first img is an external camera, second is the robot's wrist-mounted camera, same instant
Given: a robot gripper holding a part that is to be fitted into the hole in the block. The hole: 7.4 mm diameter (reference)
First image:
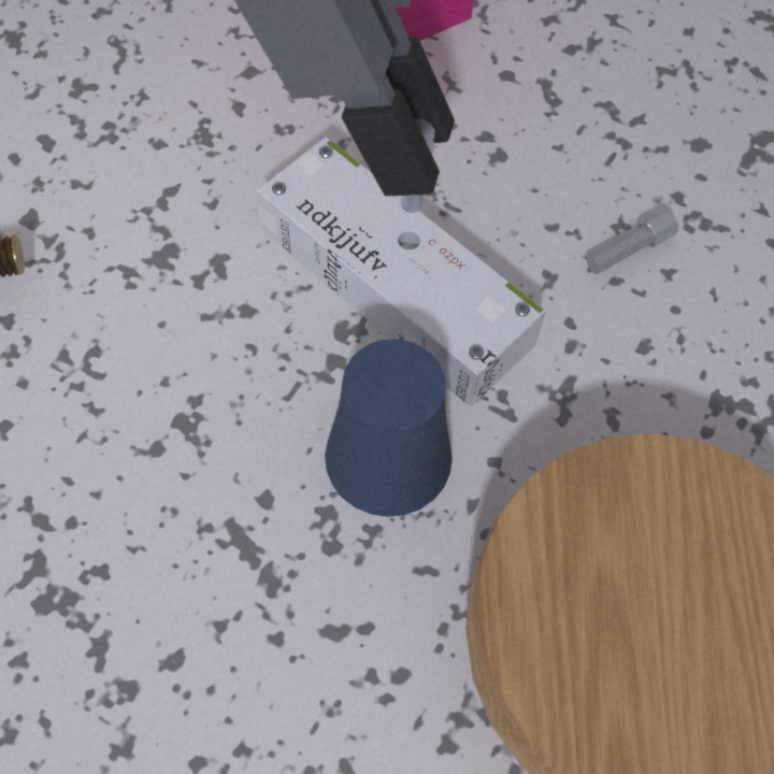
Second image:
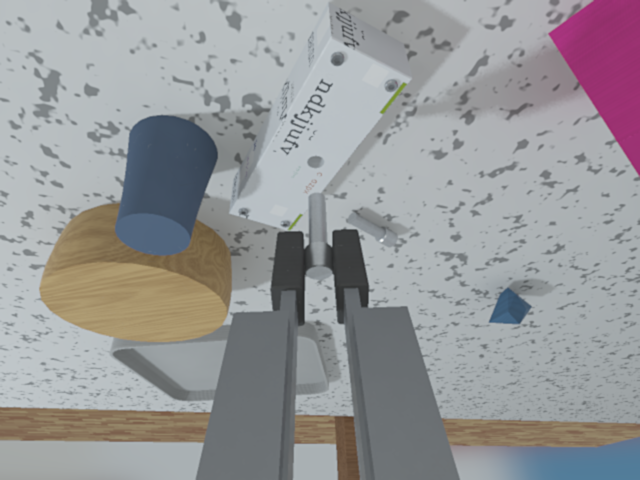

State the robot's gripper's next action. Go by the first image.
It's lined up and straight, so guide it straight in.

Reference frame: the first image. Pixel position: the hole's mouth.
(408, 240)

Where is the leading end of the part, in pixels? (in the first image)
(411, 203)

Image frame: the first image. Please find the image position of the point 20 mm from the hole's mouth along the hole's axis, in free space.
(411, 204)

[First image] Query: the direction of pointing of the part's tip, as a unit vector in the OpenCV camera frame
[-0.03, 0.46, 0.89]

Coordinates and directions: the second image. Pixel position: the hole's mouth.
(315, 162)

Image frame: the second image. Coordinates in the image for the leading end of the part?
(316, 198)

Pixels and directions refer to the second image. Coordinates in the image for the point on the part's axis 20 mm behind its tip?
(318, 239)

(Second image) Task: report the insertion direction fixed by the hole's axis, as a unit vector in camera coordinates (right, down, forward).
[-0.03, -0.82, 0.58]

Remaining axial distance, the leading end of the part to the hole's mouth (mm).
20 mm

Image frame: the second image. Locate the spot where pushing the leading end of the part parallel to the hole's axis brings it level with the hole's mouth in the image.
(315, 161)

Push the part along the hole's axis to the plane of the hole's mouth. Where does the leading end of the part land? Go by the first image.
(408, 241)
